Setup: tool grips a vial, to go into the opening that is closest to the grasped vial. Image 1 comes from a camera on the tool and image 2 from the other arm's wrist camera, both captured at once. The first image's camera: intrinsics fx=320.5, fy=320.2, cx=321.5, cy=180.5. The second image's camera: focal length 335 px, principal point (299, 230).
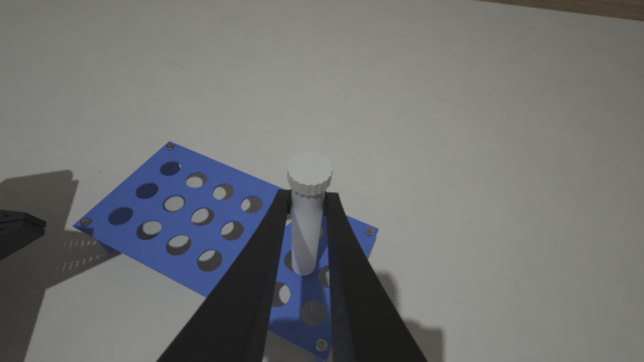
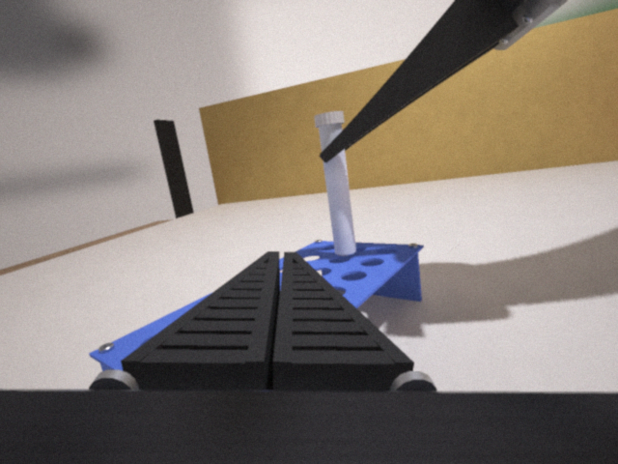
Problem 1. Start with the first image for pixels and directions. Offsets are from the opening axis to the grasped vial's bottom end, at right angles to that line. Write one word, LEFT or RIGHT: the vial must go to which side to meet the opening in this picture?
LEFT

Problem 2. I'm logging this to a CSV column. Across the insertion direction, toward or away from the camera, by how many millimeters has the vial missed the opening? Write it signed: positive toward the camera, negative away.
4

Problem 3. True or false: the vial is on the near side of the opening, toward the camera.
True

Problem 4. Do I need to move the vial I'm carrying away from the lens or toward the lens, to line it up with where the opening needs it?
I need to move it away from the lens.
